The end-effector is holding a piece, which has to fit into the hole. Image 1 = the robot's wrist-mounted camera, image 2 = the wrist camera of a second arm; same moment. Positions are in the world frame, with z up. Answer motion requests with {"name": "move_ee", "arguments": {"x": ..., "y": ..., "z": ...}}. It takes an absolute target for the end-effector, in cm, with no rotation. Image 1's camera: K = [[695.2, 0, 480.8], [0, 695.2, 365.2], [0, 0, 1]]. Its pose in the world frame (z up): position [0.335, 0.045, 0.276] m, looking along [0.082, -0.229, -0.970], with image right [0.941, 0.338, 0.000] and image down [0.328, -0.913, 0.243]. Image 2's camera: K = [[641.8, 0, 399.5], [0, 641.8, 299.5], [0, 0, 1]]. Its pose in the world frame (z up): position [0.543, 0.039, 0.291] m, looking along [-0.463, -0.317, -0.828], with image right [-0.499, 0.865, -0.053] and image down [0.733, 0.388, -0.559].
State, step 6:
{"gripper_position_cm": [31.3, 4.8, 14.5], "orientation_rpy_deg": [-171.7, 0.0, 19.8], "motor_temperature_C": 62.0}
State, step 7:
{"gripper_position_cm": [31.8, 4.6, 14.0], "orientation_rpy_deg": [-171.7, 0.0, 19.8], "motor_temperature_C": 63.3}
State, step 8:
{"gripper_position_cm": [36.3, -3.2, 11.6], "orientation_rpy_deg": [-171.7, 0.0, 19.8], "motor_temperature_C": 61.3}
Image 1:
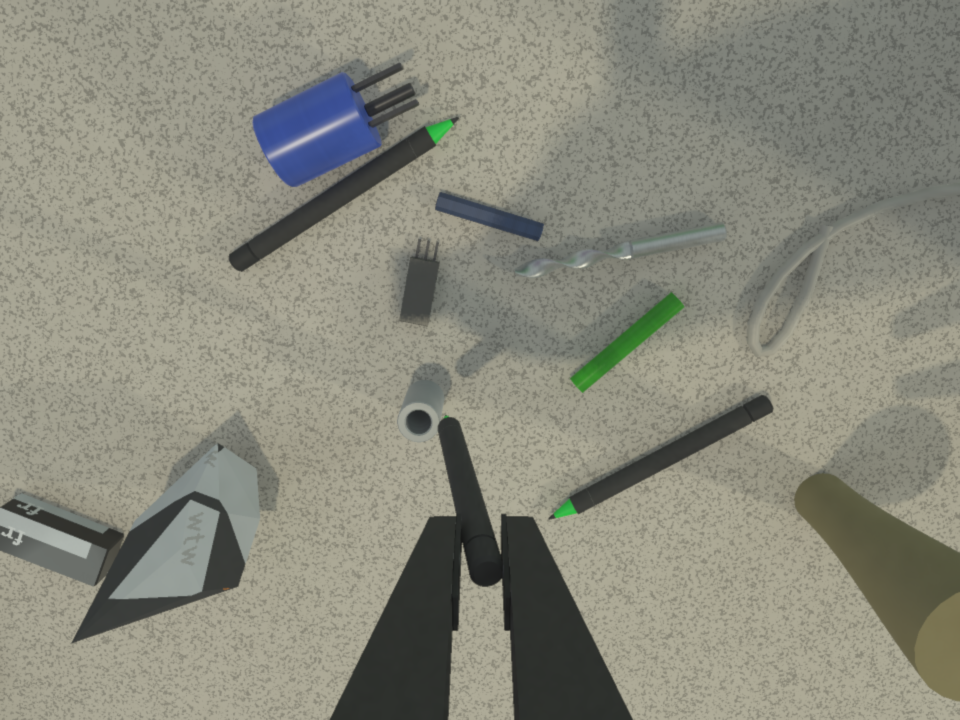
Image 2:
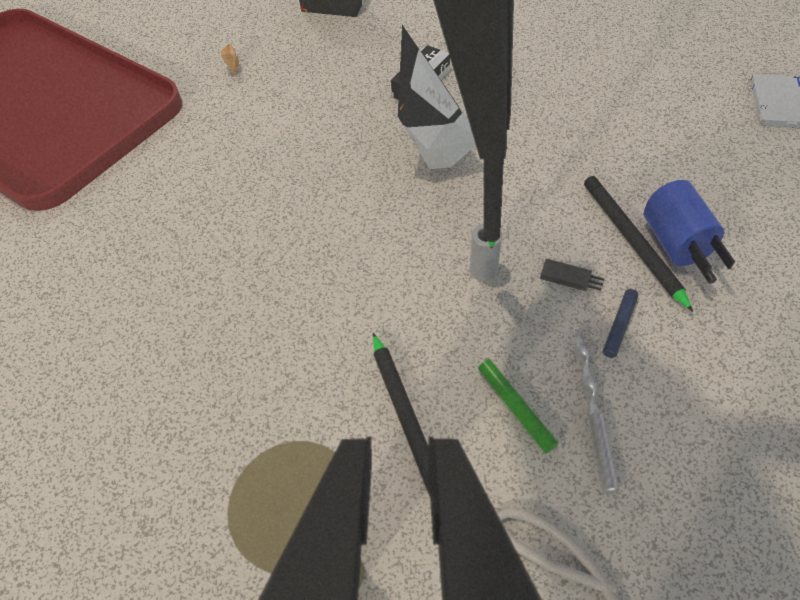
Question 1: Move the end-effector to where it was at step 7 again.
{"name": "move_ee", "arguments": {"x": 31.8, "y": 4.6, "z": 14.0}}
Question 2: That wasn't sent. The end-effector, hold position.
{"name": "move_ee", "arguments": {"x": 36.3, "y": -3.2, "z": 11.6}}
